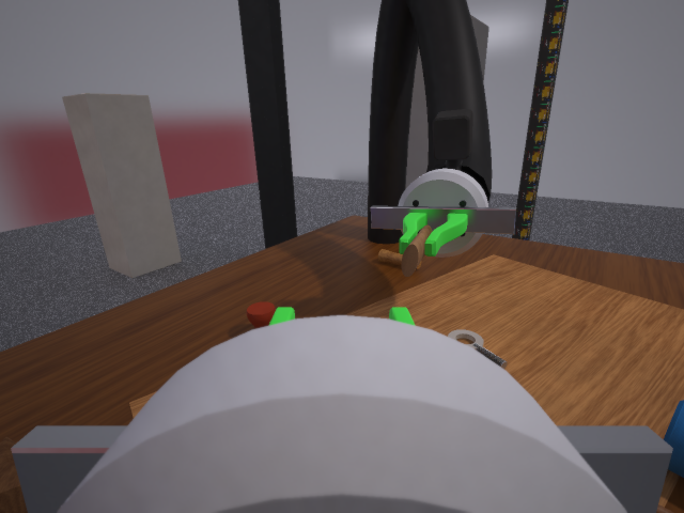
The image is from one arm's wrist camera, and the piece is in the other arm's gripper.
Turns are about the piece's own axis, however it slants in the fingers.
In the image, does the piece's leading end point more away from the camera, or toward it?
Toward
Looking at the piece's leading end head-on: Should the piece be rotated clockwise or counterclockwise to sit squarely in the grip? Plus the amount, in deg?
Counterclockwise, 12°
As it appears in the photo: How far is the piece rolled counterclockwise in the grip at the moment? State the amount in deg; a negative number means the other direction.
-12
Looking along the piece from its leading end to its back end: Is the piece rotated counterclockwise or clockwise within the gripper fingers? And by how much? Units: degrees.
Clockwise, 12°
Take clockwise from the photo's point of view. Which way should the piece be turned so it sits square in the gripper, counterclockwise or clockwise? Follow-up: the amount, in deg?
Counterclockwise, 12°
